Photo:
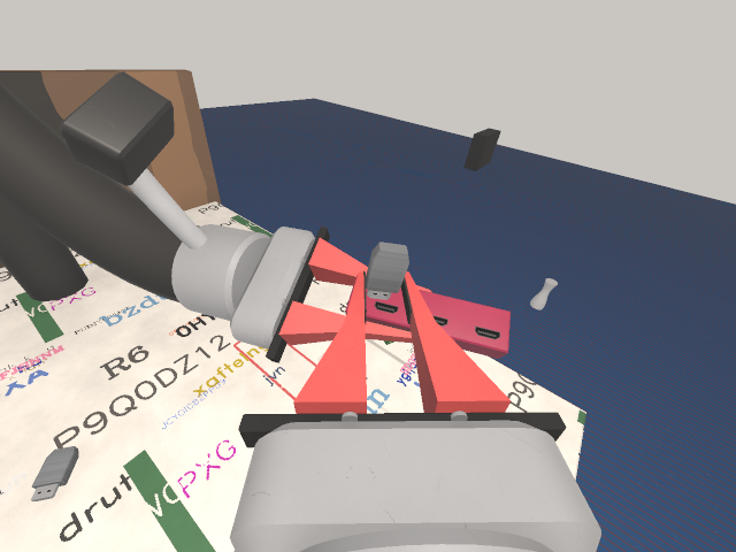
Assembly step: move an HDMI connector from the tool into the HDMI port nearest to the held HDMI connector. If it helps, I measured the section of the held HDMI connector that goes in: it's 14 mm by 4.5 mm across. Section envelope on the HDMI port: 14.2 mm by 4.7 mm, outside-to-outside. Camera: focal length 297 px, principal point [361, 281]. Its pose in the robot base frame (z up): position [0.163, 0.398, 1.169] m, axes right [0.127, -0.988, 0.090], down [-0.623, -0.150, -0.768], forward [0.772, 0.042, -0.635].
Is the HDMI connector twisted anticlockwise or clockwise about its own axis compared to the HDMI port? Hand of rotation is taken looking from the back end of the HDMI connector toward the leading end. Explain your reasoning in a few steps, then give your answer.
Across its leading end, its midline runs from [367, 295] to [389, 297]
Matched to the HDMI port, that would run from [367, 293] to [389, 300]
So it's rolled about 16° anticlockwise
So: anticlockwise
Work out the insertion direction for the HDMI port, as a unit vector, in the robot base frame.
[0.40, -0.05, -0.91]
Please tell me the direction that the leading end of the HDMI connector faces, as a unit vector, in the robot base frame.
[0.04, 0.09, -1.00]
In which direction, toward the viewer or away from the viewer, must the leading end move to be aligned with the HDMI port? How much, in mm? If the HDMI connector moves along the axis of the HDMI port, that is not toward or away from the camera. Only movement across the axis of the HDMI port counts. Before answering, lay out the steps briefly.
Leading end at [378, 296], HDMI port at [386, 307]
Gap along the axis ≈ 12.6 mm
Pushed straight in, it lands at [377, 304]
Its miss has a component of 1.9 px away from the viewer
Scale that way ≈ 1.44 px/mm
Offset = 1.9 / 1.44 = 1.3 mm
So: 1.3 mm toward
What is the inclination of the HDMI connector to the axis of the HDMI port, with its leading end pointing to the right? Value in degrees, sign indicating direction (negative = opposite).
-8
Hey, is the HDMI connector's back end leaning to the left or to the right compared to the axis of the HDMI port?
right
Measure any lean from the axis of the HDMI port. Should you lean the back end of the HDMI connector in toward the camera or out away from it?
toward
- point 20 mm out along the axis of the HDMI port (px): [387, 294]
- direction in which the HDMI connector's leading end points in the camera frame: [-0.18, 0.73, 0.66]
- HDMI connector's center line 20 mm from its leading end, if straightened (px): [379, 281]
